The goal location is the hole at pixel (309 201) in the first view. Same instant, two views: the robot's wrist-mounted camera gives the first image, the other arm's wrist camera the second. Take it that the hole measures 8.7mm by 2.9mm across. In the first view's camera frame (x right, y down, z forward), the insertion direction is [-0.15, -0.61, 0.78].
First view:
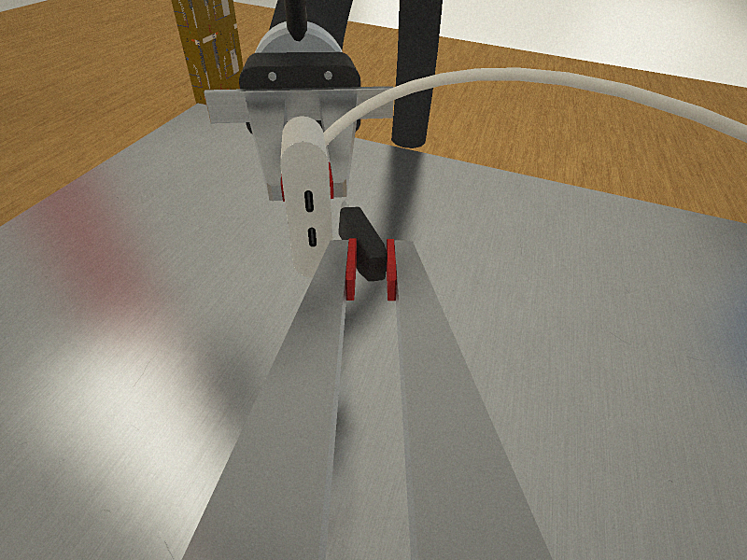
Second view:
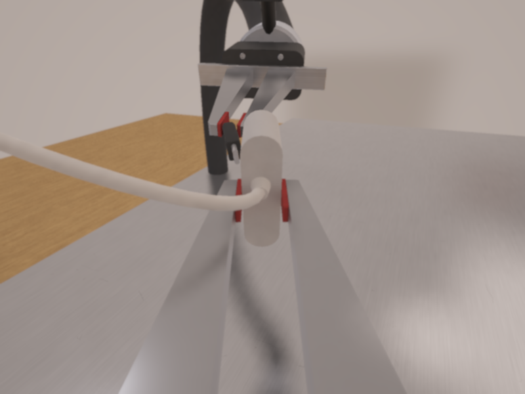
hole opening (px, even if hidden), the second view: [260, 154]
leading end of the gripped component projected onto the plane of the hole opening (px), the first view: [343, 207]

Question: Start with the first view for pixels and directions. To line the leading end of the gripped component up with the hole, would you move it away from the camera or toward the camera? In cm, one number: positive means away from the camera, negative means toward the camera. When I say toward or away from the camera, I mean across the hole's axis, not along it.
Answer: -0.39

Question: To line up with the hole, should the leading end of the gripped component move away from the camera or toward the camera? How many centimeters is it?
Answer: toward, 0.39 cm

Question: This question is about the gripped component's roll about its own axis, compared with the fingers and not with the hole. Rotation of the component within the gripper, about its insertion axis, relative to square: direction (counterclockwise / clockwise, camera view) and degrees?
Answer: clockwise, 6.7°
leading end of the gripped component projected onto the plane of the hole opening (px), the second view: [235, 160]
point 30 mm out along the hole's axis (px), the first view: [311, 246]

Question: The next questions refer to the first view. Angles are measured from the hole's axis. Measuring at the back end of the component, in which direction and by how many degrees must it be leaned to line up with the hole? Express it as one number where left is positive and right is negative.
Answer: +10.4°

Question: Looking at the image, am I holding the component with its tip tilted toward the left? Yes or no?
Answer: Yes
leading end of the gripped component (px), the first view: [343, 211]
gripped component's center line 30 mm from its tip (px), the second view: [230, 133]
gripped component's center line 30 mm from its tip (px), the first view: [370, 256]

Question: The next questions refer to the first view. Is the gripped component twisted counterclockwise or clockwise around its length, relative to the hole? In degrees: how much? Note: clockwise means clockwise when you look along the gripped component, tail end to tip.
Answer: clockwise, 6.6°
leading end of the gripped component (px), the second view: [236, 157]
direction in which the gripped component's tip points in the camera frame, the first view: [-0.33, -0.59, 0.74]

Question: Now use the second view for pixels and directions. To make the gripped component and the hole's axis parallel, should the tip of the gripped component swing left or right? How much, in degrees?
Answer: left, 10.4°

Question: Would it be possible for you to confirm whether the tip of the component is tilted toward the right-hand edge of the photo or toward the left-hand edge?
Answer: It is tilted toward the right-hand edge.
